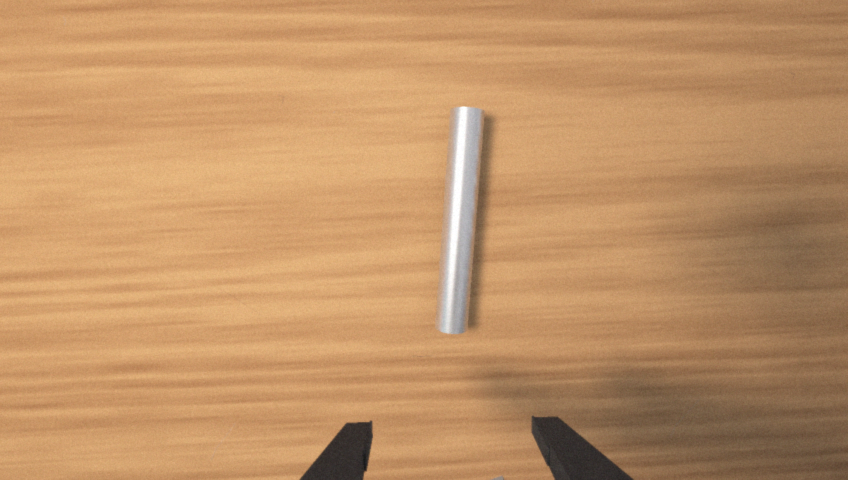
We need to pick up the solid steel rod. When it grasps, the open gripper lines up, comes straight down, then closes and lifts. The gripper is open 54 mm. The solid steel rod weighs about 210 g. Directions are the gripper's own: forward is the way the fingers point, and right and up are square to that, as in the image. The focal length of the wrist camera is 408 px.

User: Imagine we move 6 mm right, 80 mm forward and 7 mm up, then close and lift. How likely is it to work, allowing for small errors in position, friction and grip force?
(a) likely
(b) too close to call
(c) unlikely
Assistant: b

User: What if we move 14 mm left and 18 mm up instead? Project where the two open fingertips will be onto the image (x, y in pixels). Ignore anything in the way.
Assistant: (328, 379) and (490, 374)

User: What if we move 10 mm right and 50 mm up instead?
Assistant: (397, 284) and (563, 280)
